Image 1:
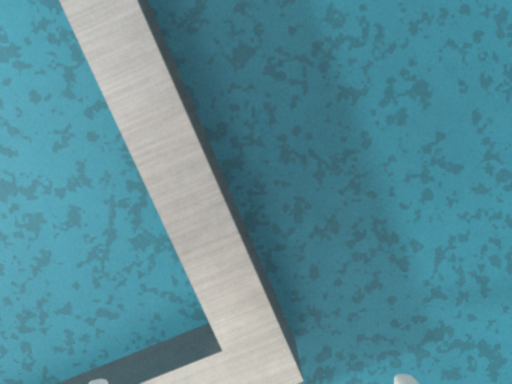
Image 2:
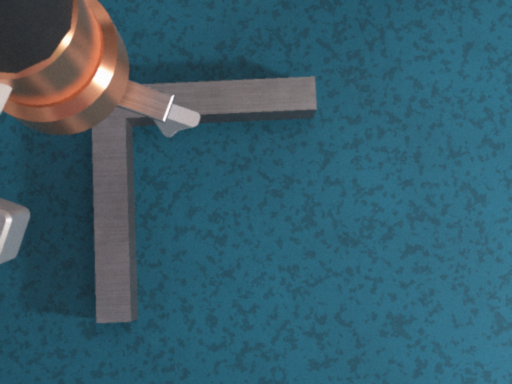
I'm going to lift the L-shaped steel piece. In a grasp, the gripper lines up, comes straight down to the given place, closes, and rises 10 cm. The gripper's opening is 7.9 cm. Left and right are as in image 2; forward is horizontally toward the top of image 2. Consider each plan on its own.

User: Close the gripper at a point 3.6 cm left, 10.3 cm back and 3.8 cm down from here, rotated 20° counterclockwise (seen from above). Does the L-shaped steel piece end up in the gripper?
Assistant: No

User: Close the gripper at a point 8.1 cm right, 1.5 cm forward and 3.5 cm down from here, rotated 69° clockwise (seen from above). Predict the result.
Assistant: It swings in the fingers, since they grip too far from its center of mass.

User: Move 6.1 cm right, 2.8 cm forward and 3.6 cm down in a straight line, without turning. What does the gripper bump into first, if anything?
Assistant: The L-shaped steel piece
